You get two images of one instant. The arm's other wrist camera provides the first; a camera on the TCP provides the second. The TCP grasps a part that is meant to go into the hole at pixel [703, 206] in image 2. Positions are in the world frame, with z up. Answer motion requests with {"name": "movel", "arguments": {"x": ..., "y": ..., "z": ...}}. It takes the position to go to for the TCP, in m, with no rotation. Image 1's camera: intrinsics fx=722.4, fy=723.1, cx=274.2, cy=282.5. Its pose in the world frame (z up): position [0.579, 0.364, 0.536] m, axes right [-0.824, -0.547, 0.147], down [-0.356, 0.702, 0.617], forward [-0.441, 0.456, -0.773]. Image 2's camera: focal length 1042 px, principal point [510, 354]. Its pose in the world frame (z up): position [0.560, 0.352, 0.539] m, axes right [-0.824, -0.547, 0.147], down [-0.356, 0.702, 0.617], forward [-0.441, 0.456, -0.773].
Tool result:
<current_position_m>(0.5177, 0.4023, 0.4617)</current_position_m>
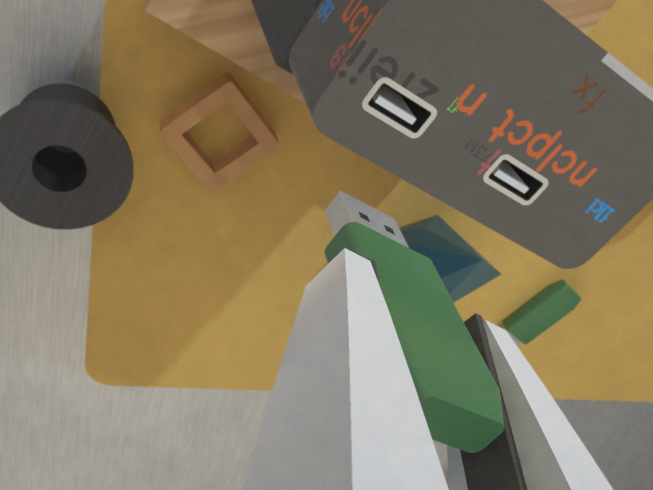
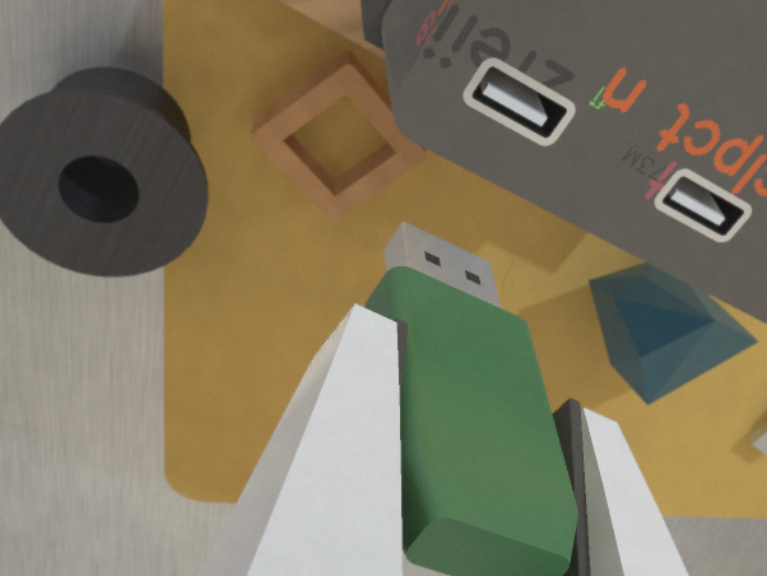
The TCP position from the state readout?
(0.5177, 0.4023, 0.4617)

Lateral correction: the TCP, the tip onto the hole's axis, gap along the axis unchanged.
{"name": "movel", "arguments": {"x": 0.4769, "y": 0.3895, "z": 0.4617}}
